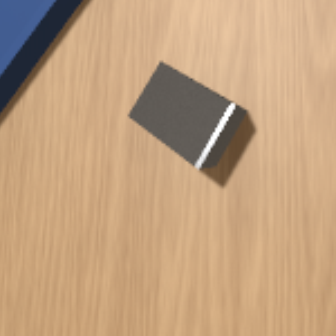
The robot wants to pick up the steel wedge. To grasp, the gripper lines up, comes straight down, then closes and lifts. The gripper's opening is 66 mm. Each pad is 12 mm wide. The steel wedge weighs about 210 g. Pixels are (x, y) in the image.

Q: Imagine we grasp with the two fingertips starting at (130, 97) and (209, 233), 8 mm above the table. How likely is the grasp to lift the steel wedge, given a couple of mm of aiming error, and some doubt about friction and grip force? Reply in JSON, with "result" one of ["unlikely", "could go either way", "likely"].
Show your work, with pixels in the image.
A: Way in: clear.
The fingers overlap it by 16 mm from their tips.
They meet a corner or a slope.
That's too steep for friction to hold.
Answer: {"result": "unlikely"}
